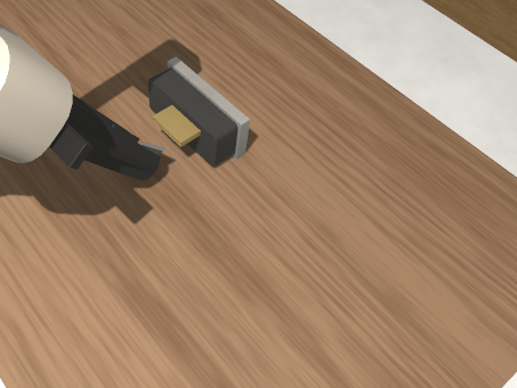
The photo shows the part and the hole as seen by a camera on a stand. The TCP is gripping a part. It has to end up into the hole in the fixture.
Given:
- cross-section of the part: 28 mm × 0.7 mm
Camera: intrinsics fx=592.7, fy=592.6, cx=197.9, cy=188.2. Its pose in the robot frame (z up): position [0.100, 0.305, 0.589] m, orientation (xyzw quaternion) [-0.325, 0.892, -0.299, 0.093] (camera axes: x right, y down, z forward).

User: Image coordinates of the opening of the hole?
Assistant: [166, 131]
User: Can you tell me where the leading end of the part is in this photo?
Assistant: [156, 145]
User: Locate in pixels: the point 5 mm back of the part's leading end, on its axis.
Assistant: [150, 148]
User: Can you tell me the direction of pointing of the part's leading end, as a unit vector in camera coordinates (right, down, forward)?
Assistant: [0.76, -0.47, 0.44]
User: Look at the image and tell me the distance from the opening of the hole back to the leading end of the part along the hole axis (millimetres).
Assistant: 10
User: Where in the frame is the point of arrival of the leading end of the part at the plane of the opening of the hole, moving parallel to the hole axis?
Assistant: [167, 138]
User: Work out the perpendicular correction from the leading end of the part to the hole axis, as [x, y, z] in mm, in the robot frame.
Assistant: [1.4, -0.3, 6.5]
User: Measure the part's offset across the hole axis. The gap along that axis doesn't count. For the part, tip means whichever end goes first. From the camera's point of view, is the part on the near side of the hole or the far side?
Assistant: The far side.
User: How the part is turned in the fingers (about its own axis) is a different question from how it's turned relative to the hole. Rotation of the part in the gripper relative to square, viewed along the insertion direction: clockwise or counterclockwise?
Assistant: Counterclockwise
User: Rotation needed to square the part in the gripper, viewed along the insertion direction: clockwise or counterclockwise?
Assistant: Clockwise
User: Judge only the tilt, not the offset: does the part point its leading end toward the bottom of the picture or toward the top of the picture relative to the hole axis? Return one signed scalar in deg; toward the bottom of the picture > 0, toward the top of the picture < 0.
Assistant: 2
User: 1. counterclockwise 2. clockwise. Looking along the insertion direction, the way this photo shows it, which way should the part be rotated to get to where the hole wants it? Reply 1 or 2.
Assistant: 2
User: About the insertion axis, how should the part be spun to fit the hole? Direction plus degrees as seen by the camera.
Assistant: CW 31°
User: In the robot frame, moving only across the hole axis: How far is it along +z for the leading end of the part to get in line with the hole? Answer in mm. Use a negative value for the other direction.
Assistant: 7
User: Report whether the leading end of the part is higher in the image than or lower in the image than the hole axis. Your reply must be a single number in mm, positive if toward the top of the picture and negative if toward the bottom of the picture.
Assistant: -5
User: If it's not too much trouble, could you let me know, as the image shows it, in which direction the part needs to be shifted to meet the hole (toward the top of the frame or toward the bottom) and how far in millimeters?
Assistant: Toward the top of the frame, 5 mm
